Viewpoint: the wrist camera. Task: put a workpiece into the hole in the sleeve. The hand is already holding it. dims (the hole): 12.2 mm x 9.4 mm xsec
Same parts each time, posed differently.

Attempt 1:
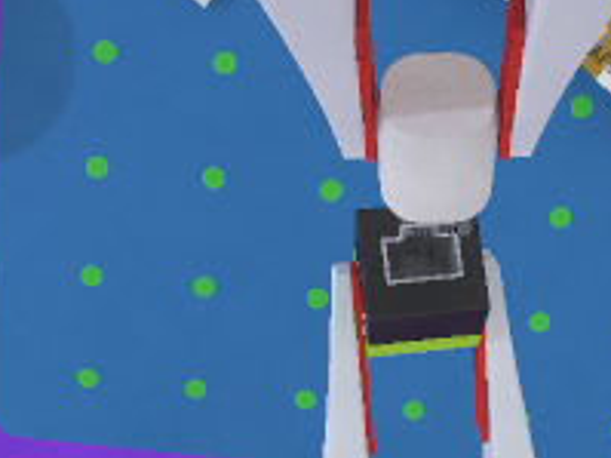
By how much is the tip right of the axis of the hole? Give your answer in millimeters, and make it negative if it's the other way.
1.0

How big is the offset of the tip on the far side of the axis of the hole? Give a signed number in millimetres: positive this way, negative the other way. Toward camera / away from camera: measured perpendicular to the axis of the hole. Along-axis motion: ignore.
3.9

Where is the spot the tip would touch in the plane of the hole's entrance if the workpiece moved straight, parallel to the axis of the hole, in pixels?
(431,238)

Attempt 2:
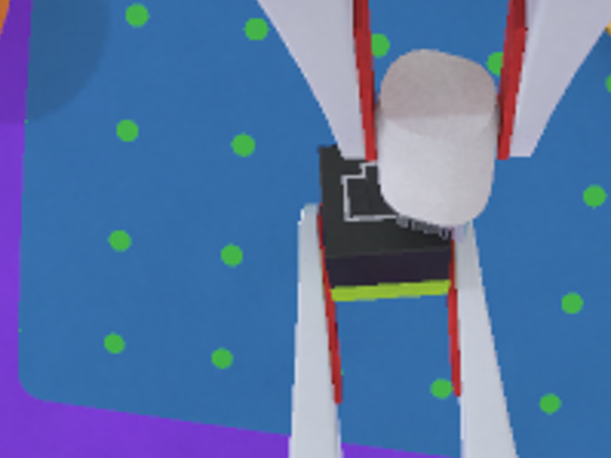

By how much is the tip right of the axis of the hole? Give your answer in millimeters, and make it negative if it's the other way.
8.6

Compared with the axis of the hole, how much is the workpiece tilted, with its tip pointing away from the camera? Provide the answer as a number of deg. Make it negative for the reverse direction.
0

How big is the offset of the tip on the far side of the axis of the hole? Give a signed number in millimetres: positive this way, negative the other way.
-4.2

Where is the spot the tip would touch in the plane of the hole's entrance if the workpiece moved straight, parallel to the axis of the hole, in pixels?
(435,217)

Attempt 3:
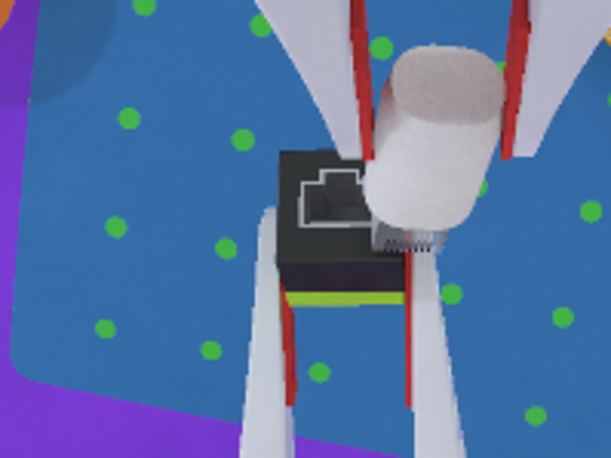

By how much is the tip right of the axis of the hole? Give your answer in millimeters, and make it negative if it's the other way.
10.6

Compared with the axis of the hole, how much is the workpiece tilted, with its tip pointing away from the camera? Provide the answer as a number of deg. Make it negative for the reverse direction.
-6

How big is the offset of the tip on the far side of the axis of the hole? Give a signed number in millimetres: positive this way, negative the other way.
-7.3

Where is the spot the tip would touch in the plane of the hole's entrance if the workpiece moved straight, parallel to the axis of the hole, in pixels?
(406,237)

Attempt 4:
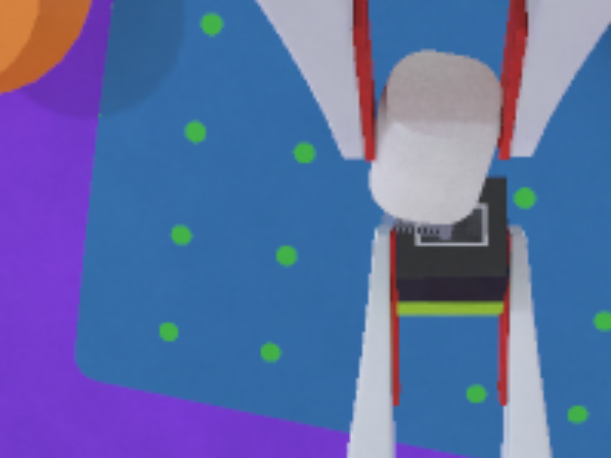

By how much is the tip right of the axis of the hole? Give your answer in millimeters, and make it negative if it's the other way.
-6.1

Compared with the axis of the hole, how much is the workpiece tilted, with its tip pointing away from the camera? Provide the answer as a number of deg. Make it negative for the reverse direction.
0

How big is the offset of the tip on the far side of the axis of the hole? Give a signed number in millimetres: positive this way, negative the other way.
-9.5

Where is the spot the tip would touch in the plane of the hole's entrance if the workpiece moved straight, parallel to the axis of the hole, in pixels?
(418,271)

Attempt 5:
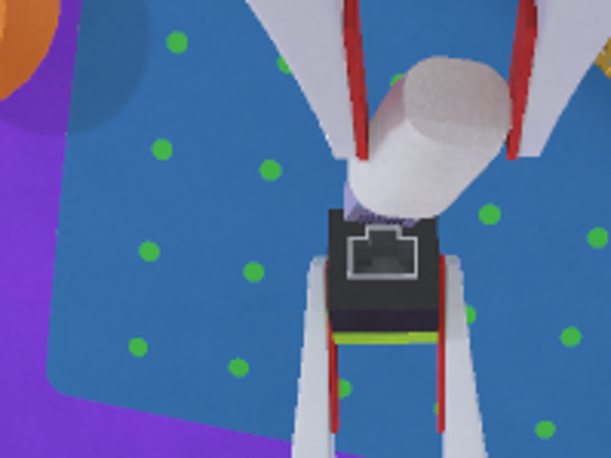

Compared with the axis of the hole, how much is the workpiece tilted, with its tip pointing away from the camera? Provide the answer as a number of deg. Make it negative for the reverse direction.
5

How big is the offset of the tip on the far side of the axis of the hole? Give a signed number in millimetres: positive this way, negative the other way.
-2.5

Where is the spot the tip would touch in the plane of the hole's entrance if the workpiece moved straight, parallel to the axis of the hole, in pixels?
(383,269)

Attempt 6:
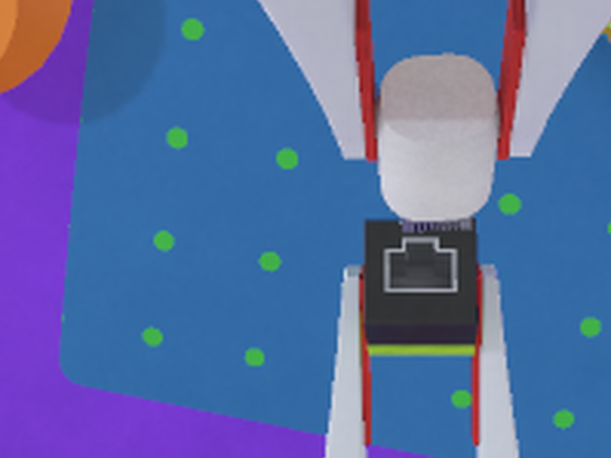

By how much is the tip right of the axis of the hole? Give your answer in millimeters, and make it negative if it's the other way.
2.5

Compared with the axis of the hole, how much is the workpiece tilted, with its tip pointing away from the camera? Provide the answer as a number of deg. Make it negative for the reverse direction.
0

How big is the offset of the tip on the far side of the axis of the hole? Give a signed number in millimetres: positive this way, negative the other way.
1.7

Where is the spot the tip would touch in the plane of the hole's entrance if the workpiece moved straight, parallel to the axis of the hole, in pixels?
(433,261)

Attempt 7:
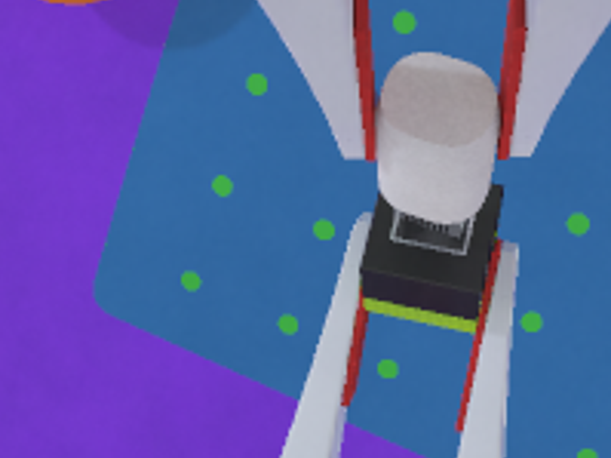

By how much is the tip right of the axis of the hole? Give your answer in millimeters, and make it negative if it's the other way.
-0.1

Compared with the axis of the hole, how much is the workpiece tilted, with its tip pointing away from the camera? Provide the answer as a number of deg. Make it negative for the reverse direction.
2

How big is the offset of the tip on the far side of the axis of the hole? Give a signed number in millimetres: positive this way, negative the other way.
0.0

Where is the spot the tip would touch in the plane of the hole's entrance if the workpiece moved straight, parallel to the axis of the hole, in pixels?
(432,225)
